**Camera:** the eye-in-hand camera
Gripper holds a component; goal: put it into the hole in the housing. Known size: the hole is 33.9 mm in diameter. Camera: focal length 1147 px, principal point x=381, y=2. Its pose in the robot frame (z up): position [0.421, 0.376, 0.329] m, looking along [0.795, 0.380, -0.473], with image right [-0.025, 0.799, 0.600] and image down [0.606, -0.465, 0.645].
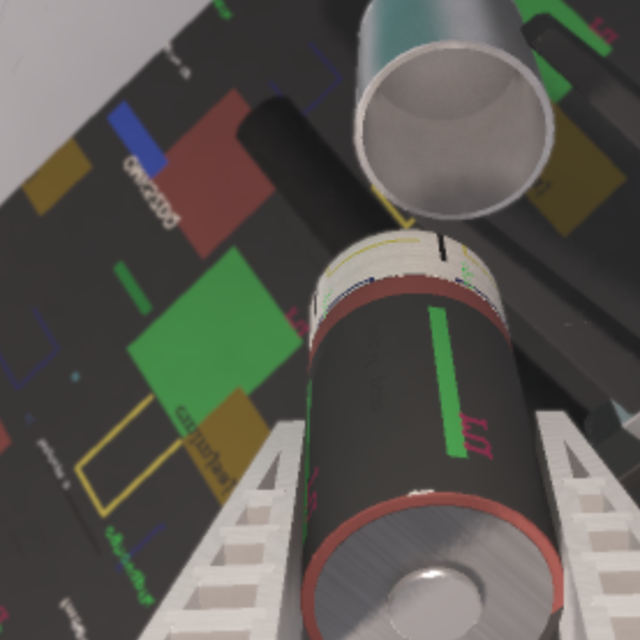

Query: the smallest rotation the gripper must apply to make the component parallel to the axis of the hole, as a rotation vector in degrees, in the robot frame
[2, -1, 1]
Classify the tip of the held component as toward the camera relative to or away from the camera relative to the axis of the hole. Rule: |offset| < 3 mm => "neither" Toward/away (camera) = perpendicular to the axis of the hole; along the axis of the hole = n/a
Away
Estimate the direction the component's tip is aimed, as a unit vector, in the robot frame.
[0.55, 0.48, -0.68]
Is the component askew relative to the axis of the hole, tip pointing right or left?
Left
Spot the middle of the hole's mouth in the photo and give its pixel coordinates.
x=454, y=133
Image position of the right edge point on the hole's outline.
x=546, y=127
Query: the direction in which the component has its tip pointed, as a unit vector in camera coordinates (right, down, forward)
[-0.04, -0.33, 0.94]
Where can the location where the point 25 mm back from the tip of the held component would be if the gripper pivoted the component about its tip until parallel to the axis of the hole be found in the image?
x=408, y=408
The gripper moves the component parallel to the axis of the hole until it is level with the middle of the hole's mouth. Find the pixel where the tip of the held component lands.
x=403, y=247
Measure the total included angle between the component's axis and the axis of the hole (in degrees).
2 degrees
